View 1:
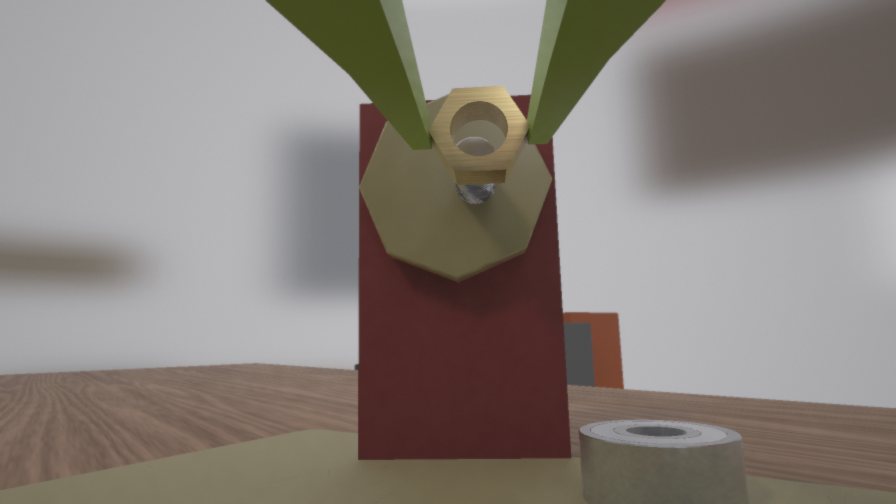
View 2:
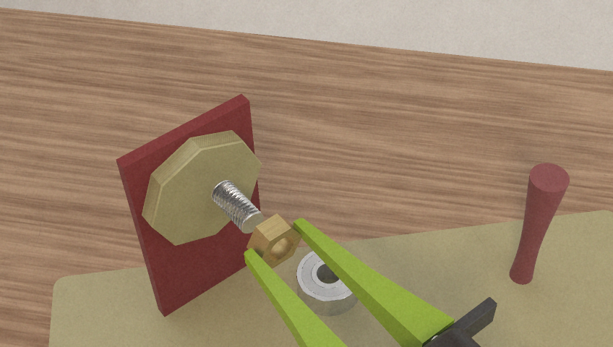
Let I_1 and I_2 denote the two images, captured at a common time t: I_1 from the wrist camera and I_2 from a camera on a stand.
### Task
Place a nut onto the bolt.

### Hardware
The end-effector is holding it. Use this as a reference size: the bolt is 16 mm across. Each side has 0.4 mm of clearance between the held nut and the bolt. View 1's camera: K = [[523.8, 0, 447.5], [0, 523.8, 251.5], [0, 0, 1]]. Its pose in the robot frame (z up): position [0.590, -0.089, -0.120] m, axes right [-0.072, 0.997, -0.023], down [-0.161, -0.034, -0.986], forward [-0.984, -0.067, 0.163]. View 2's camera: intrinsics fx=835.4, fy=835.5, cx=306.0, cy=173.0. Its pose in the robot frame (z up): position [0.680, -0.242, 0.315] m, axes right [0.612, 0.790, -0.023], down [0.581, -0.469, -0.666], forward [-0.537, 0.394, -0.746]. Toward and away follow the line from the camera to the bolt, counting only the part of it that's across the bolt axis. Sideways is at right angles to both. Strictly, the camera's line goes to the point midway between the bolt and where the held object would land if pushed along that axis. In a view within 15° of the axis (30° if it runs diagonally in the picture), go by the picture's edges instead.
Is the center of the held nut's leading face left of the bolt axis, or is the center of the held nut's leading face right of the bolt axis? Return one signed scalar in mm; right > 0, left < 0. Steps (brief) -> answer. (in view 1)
Leading end at (479, 145), bolt at (473, 157)
Gap along the axis ≈ 11.2 mm
Pushed straight on, it lands at (479, 157)
Its miss has a component of 6.2 px right
Scale that way ≈ 2.98 px/mm
Offset = 6.2 / 2.98 = 2.1 mm
Final answer: 2.1
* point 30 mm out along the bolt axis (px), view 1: (471, 121)
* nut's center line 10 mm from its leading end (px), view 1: (479, 133)
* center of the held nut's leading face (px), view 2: (267, 233)
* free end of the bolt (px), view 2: (253, 223)
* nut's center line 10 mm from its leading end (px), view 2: (277, 244)
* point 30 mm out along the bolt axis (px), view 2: (284, 256)
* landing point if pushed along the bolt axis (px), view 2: (255, 221)
